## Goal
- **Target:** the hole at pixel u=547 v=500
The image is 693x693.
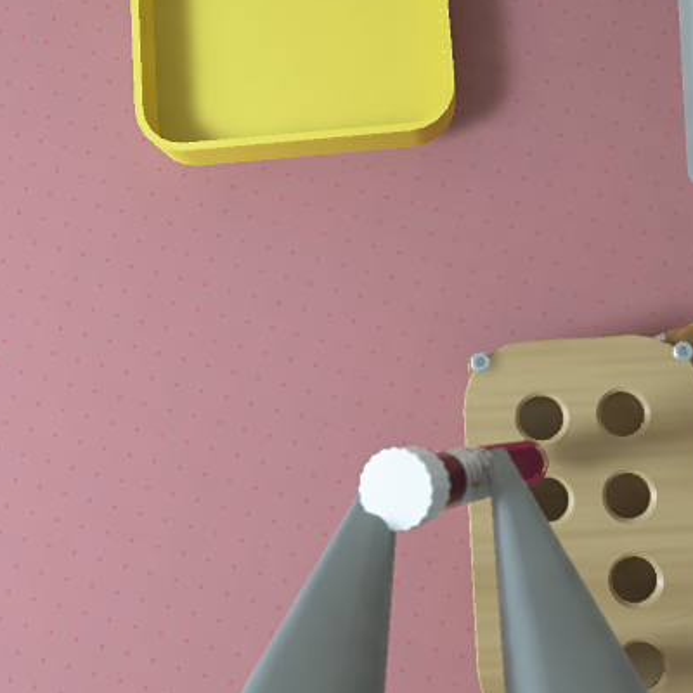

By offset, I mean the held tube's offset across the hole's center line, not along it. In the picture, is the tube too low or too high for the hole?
It's too high in the picture.

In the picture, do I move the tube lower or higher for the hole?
Move it lower in the picture.

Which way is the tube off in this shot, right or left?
It's off to the left.

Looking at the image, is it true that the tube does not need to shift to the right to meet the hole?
No

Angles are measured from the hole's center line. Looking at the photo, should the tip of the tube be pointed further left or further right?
It should be pointed further left.

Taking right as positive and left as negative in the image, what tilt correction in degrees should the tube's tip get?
-23°
